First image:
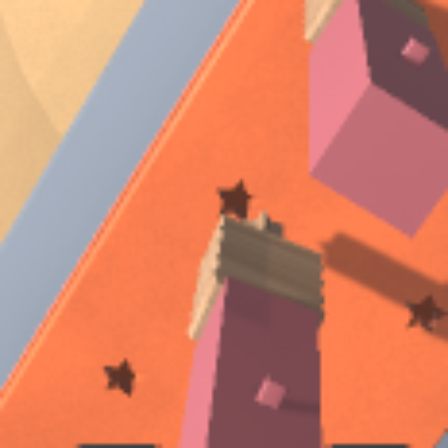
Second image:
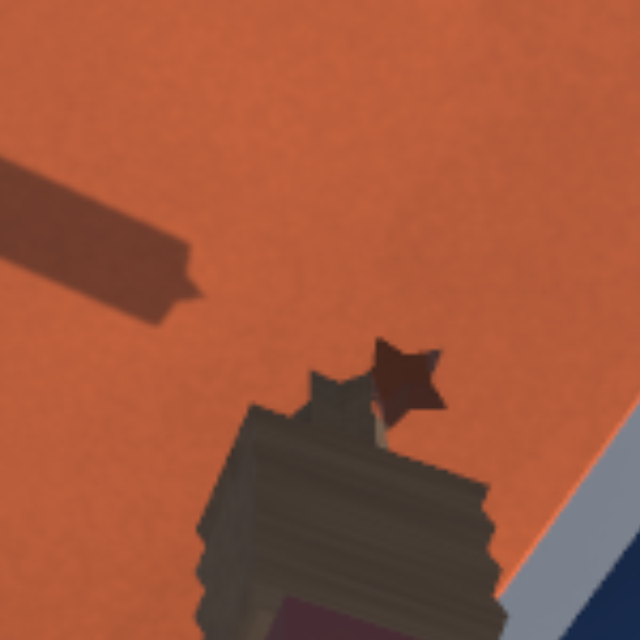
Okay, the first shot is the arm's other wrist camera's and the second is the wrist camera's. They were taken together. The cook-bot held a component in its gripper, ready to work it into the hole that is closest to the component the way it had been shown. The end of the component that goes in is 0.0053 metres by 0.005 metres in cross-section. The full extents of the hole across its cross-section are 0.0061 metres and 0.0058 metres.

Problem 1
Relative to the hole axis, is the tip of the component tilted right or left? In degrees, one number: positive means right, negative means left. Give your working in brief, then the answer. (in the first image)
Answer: Tip at (263,228)
50 mm back along its center line: (249,422)
If it were straight, that would be at (245,424)
The difference has a component of 3.6 px right
At about 10.77 px/mm, that's 3.6 / 10.77 = 0.3 mm
Its back end leans asin(0.3 / 50) = 0° that way
Answer: 0

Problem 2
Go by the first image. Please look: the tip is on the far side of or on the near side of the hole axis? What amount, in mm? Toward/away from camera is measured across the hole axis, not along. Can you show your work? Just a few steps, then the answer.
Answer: The first image: tip at (263,228), hole at (236,201)
The second image: tip at (337,406), hole at (399,383)
Let g be the gap along the axis, d the offset away from the first image's camera, and s the offset to the right in the first image
s ≈ 3.7 mm
In the first image it looks 2.8 mm out along the axis: 0.35 g + 0.94 d - 0.03 s = 2.8
In the second image it looks 0.9 mm out along the axis: 0.45 g - 0.87 d - 0.18 s = 0.9
Solving: g = 5.5 mm, d = 1.0 mm
Answer: far side, 1.0 mm

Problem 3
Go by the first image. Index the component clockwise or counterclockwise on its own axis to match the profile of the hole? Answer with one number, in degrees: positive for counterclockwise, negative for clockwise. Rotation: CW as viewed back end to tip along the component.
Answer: -9

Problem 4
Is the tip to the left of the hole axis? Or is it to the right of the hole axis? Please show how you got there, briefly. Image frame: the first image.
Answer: Tip at (263,228), hole at (236,201)
Gap along the axis ≈ 5.6 mm
Pushed straight in, it lands at (264,213)
Its miss has a component of 28.8 px right
Scale that way ≈ 7.75 px/mm
Offset = 28.8 / 7.75 = 3.7 mm
Answer: right
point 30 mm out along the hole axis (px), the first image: (223,296)
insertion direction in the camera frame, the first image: [0.05, -0.37, 0.93]
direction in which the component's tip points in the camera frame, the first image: [0.04, -0.36, 0.93]
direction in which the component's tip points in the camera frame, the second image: [-0.04, -0.47, 0.88]
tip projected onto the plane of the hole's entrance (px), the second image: (333,360)
